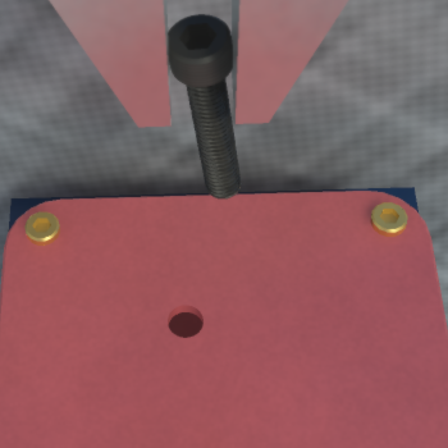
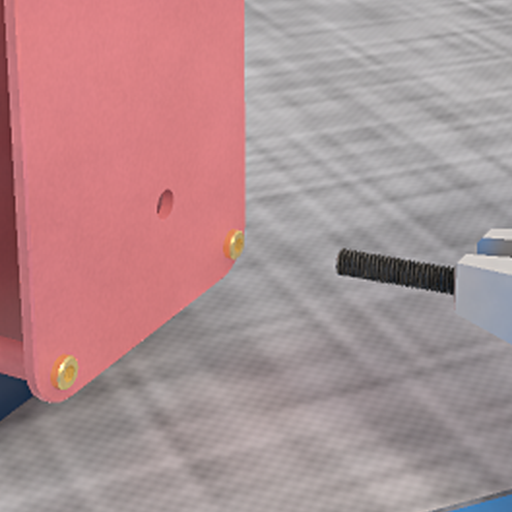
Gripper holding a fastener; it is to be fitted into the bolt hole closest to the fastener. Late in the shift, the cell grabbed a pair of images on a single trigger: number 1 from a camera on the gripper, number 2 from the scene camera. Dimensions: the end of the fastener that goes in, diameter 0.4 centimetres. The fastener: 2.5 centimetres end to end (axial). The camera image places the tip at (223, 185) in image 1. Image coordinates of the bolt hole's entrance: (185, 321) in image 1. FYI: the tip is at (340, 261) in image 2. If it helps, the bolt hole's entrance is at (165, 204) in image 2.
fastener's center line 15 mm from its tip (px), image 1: (209, 103)
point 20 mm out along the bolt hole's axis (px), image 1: (181, 244)
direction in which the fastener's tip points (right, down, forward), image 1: [0.18, 0.60, 0.78]
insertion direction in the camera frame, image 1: [0.08, 0.61, 0.79]
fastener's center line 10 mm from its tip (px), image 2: (407, 273)
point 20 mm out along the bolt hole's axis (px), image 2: (281, 230)
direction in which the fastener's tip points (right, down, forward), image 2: [-0.93, -0.13, 0.35]
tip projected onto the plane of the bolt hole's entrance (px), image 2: (147, 217)
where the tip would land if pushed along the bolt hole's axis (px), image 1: (223, 318)
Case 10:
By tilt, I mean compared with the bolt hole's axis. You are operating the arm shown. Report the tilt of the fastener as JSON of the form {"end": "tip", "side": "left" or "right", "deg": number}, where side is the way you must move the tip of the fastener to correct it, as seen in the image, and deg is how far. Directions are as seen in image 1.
{"end": "tip", "side": "left", "deg": 6}
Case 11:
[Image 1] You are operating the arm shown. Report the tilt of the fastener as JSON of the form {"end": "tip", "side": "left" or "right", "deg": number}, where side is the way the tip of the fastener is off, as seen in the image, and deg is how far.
{"end": "tip", "side": "right", "deg": 6}
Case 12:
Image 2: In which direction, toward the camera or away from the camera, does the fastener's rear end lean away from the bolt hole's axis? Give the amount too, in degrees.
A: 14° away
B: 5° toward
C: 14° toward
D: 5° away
D
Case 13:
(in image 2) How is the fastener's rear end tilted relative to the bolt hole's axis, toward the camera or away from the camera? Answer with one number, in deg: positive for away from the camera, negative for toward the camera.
+5
